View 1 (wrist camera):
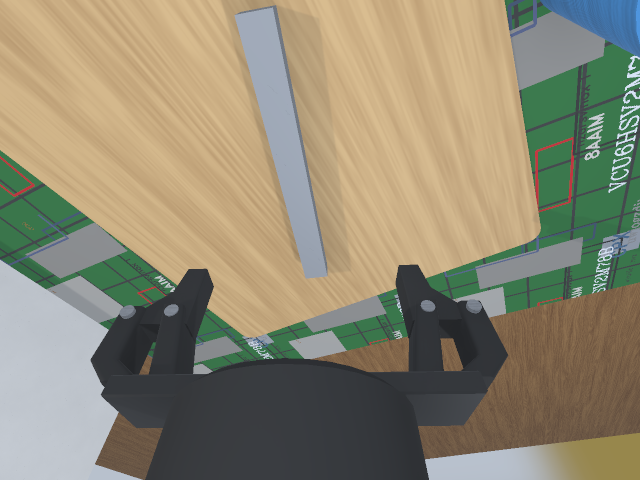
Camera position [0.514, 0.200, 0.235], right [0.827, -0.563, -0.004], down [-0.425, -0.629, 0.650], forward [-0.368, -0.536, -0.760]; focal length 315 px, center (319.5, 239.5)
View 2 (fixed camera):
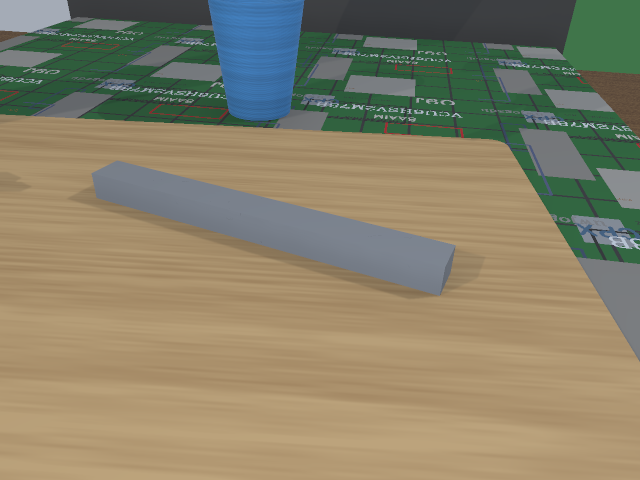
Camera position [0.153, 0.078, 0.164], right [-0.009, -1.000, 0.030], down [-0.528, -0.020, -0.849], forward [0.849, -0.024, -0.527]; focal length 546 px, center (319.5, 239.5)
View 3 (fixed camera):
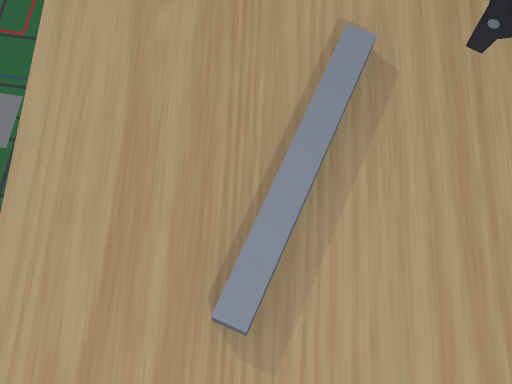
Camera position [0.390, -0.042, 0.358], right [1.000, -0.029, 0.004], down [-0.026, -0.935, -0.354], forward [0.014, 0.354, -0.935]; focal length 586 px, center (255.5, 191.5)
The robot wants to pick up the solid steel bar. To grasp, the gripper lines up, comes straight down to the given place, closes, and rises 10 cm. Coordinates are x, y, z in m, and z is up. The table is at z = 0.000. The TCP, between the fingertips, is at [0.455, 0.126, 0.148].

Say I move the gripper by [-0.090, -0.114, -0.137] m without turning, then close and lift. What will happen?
It swings in the fingers, since they grip too far from its center of mass.

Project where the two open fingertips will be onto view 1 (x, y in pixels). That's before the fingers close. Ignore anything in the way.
[267, 274] and [340, 273]
